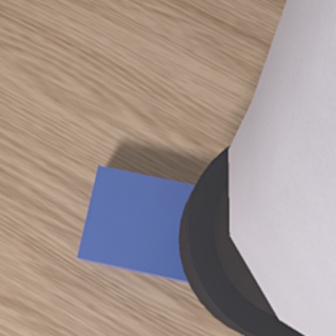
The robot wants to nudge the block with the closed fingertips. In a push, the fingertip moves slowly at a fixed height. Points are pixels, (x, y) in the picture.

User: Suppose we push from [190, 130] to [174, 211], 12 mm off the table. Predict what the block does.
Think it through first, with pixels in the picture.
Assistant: In the picture, it goes mostly down.
The center of mass is at [148, 226].
The push's line passes right of the center of mass.
Pushing down, right of the center of mass, turns it clockwise.
Answer: It slides, and turns clockwise by about 15° (seen from above).
